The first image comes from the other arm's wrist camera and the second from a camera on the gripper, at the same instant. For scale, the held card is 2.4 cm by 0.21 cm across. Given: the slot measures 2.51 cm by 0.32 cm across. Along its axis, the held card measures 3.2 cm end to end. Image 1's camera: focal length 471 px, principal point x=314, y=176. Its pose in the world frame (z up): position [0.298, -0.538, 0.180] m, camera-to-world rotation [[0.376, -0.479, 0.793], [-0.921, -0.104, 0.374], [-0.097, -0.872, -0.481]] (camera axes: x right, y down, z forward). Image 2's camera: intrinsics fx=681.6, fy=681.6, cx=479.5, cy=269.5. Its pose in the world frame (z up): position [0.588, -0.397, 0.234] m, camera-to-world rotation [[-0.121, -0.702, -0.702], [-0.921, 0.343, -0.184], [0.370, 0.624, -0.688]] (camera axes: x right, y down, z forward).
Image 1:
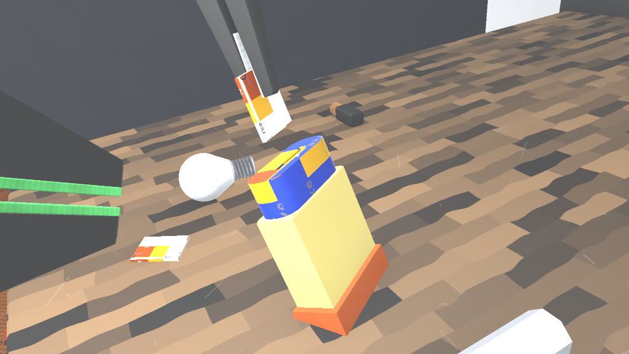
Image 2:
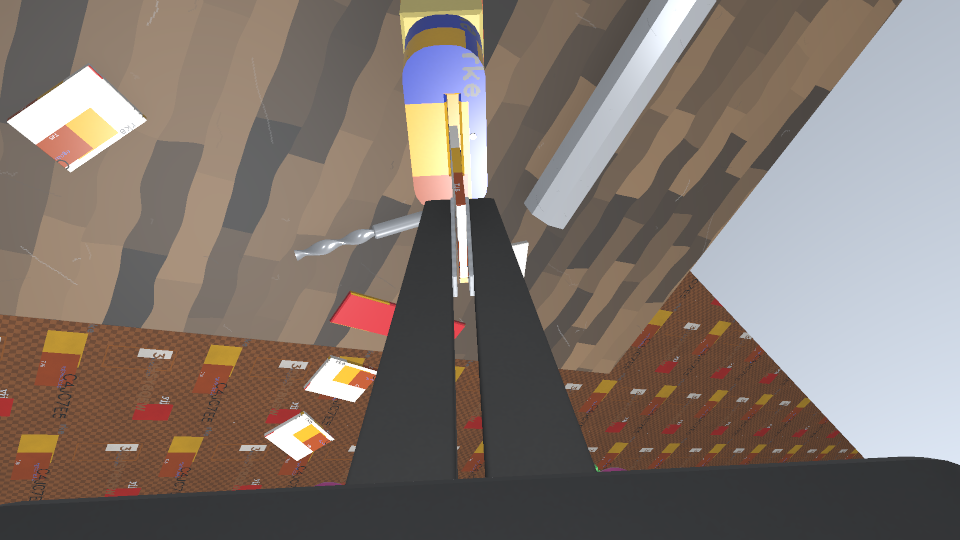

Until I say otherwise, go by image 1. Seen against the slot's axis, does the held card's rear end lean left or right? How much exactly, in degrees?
1° right
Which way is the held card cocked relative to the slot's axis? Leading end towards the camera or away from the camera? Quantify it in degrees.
2° away
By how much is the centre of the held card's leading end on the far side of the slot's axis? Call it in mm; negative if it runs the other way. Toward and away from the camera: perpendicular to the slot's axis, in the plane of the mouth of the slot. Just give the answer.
0
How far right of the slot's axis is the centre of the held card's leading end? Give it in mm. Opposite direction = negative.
0
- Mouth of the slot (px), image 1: x=289, y=157
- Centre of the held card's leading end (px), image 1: x=278, y=132
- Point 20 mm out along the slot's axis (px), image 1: x=273, y=120
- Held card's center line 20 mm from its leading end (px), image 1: x=261, y=93
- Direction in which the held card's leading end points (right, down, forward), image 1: [0.36, 0.87, 0.34]
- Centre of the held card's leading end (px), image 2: x=455, y=164
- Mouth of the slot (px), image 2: x=454, y=136
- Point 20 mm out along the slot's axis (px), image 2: x=456, y=178
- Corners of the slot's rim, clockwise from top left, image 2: x=446, y=95, x=458, y=95, x=462, y=174, x=451, y=174
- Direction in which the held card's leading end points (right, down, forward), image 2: [-0.08, -0.69, 0.72]
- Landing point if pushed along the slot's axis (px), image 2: x=453, y=136
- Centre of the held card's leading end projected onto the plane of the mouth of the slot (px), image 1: x=289, y=157
